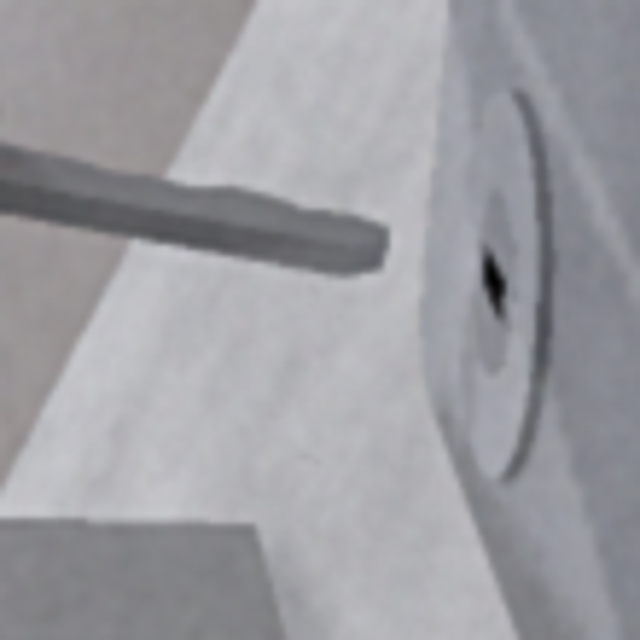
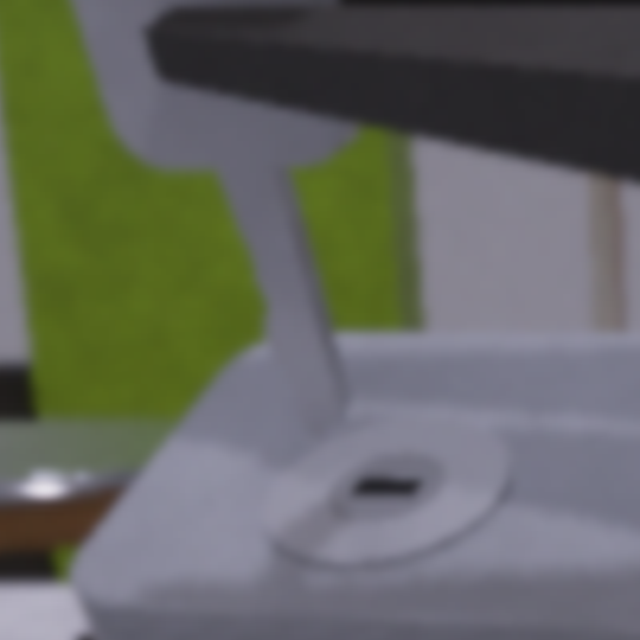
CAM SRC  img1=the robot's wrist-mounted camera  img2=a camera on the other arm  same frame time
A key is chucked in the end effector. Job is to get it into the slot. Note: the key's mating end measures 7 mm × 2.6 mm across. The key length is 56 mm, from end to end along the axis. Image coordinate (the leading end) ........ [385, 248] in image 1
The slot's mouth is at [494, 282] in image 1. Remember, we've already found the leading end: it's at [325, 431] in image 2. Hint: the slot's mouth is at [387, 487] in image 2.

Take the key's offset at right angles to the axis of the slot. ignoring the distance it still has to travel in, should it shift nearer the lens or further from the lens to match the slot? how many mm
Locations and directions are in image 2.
nearer the lens, 2.9 mm
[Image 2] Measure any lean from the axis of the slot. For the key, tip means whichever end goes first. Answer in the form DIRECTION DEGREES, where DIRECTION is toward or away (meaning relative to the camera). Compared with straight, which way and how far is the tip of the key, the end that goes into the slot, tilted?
toward 8
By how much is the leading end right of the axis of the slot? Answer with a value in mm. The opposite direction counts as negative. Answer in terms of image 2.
-4.5
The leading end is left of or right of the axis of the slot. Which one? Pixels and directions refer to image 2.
Left
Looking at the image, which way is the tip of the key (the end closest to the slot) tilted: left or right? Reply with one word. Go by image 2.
left
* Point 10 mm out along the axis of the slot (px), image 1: [350, 275]
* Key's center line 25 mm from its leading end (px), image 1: [41, 184]
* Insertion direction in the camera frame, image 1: [1.00, 0.05, -0.03]
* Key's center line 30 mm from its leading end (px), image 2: [245, 148]
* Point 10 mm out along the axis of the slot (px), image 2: [362, 406]
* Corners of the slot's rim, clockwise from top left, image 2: [360, 477], [425, 479], [414, 496], [349, 494]
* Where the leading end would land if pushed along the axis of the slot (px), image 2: [342, 485]
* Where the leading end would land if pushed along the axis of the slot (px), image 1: [481, 253]
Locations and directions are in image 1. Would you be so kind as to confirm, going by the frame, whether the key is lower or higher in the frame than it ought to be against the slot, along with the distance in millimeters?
Higher, 2.0 mm
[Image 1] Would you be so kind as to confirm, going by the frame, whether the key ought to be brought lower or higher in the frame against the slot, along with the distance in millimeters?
Lower, 2.0 mm
